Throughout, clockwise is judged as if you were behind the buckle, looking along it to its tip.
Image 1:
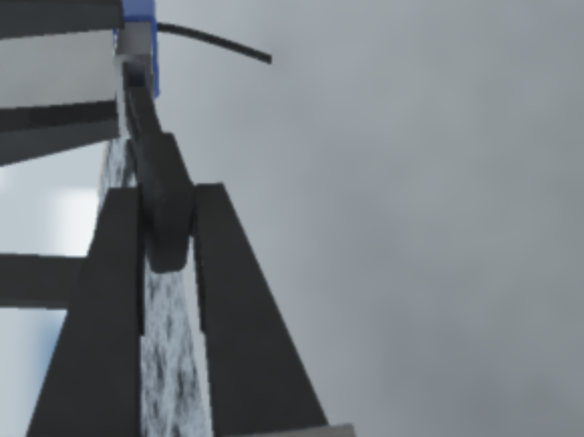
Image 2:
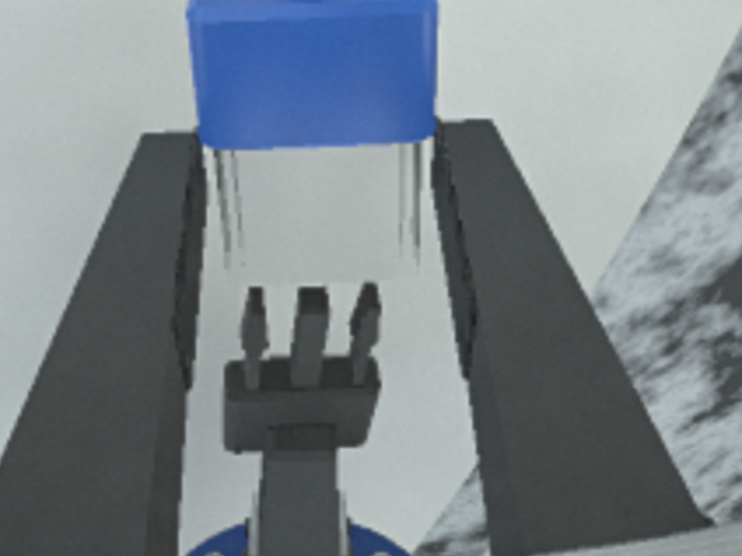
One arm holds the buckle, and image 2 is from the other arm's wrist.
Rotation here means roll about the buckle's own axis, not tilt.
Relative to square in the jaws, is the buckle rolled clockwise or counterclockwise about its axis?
Clockwise

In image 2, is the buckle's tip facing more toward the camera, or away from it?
Toward

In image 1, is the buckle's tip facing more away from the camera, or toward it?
Away

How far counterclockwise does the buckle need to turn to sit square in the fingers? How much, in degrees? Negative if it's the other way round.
6
